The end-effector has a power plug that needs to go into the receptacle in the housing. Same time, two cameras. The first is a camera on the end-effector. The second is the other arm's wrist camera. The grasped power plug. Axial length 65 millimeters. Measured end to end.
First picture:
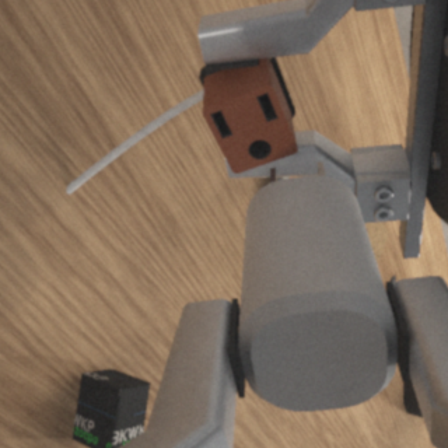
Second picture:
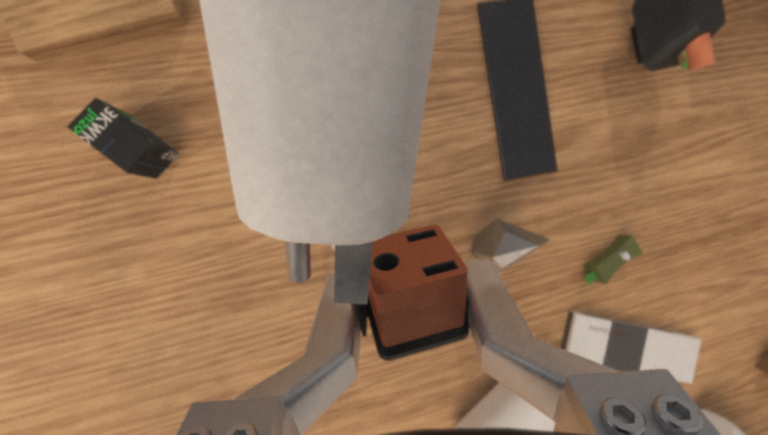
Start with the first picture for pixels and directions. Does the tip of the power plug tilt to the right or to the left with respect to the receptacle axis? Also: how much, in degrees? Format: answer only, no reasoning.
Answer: right, 2°
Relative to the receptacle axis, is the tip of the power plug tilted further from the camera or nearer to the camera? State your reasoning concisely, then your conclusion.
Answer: If it were straight, the power plug would be seen about 38° from end-on
It's seen about 28° from end-on
Its tail end leans 38 - 28 = 10° nearer to the camera, so its tip points further from the camera
=> further
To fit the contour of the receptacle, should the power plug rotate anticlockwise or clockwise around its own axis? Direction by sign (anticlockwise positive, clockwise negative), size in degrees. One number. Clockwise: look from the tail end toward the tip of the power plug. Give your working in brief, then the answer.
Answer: Across its tip, its midline runs from (274, 194) to (325, 188)
Matched to the receptacle, that would run from (275, 199) to (323, 183)
So it's rolled about 13° clockwise
=> 13
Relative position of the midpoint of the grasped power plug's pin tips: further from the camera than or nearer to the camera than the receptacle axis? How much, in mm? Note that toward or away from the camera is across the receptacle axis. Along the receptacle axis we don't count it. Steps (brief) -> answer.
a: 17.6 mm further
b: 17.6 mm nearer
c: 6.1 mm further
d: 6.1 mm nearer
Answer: The first picture: tip at (299, 191), receptacle at (251, 132)
The second picture: tip at (328, 277), receptacle at (410, 255)
Let g be the gap along the axis, d the offset away from the first picture's camera, and s the offset to the right in the first picture
s ≈ 10.7 mm
In the first picture it looks 17.0 mm out along the axis: 0.52 g + 0.85 d - 0.06 s = 17.0
In the second picture it looks -3.6 mm out along the axis: 0.75 g - 0.02 d - 0.67 s = -3.6
Solving: g = 5.2 mm, d = 17.6 mm
=> a
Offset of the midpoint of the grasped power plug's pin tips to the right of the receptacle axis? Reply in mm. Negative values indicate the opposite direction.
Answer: 10.7
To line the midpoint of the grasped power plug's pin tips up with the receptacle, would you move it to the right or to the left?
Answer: left
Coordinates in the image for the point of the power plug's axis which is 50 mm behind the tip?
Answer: (313, 309)
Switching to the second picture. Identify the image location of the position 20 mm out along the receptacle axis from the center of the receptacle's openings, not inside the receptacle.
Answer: (405, 182)
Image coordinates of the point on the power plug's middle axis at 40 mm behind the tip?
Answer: (327, 71)
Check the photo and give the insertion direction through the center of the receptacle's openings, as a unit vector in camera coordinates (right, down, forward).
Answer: [0.09, 0.81, 0.58]
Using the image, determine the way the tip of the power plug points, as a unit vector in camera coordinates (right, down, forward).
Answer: [-0.09, 0.83, 0.55]
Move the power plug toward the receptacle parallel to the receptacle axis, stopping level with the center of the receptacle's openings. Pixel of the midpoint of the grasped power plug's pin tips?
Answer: (332, 294)
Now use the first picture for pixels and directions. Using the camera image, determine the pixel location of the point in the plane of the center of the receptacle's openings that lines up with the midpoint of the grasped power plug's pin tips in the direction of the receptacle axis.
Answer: (297, 180)
